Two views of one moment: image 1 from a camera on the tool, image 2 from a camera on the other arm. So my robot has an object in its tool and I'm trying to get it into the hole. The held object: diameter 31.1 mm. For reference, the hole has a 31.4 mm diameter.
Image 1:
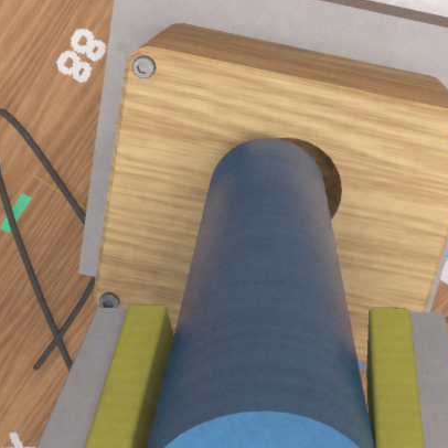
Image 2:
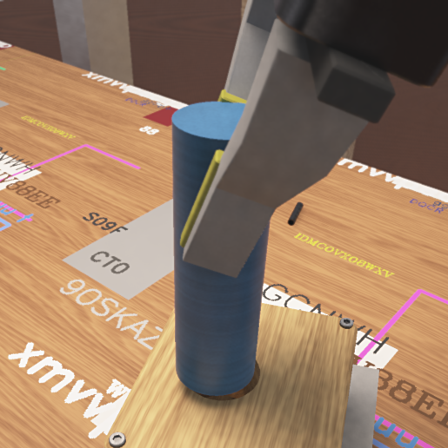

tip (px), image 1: (267, 192)
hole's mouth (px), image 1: (286, 190)
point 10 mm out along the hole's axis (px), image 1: (285, 205)
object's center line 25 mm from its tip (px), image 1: (266, 236)
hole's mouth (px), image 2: (221, 371)
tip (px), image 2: (215, 366)
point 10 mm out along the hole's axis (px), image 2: (222, 353)
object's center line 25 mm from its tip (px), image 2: (217, 317)
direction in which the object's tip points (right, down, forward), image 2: [-0.04, 0.78, 0.62]
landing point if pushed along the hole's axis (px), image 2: (214, 379)
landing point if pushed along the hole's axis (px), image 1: (268, 182)
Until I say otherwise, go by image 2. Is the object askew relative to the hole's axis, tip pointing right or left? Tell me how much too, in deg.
1 degree left
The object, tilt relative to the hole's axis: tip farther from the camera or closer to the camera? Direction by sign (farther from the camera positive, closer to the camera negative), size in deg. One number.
-3
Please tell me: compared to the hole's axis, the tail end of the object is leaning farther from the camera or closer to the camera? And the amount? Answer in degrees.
3 degrees farther
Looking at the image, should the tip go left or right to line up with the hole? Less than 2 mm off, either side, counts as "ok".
right
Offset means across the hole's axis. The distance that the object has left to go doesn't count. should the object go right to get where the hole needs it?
yes
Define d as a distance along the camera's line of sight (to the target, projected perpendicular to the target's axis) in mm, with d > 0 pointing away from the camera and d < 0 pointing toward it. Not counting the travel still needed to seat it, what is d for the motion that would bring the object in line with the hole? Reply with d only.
5
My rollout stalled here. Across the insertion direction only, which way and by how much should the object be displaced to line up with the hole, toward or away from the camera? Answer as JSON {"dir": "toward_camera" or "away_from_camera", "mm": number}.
{"dir": "away_from_camera", "mm": 5}
